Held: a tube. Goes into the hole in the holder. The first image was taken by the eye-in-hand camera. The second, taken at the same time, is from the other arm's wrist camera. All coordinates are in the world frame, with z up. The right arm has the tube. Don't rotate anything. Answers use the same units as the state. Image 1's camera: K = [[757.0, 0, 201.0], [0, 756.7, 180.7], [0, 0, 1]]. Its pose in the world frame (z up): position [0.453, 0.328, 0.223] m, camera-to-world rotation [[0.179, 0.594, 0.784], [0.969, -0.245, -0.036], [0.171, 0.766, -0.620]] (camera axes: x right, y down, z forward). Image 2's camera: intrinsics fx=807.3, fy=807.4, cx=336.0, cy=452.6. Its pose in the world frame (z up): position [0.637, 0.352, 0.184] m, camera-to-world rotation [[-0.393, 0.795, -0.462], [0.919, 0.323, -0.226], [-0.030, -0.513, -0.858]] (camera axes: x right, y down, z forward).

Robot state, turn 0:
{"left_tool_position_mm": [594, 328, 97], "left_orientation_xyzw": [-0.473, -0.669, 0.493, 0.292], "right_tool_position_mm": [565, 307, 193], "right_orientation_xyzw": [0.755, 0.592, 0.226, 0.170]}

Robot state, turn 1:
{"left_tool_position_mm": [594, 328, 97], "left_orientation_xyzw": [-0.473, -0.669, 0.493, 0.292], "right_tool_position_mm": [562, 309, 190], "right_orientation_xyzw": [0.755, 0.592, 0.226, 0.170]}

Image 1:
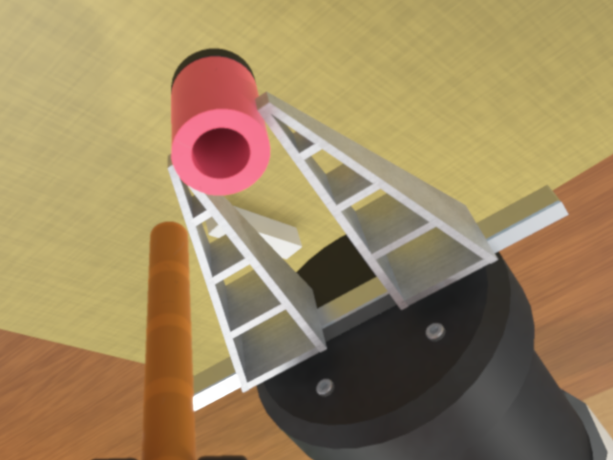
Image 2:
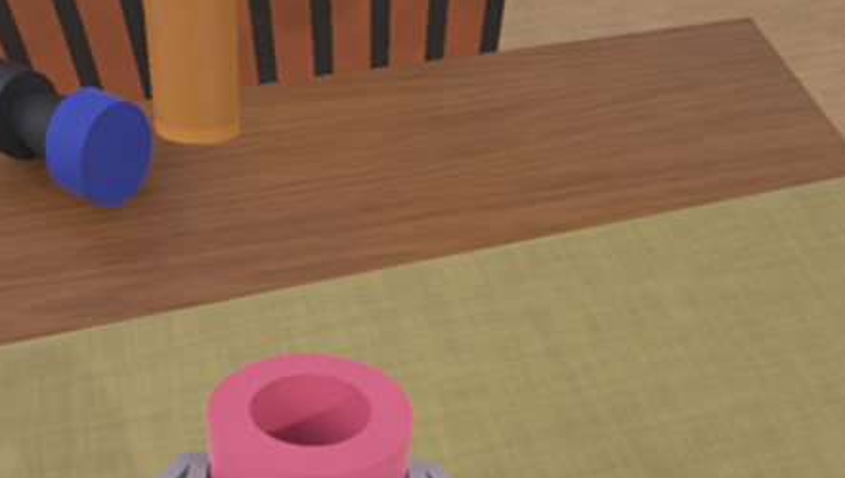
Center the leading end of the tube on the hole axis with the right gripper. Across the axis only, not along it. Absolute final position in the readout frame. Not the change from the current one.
[562, 322, 191]
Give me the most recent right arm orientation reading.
[0.755, 0.592, 0.226, 0.170]
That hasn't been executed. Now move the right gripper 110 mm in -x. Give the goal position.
[452, 309, 190]
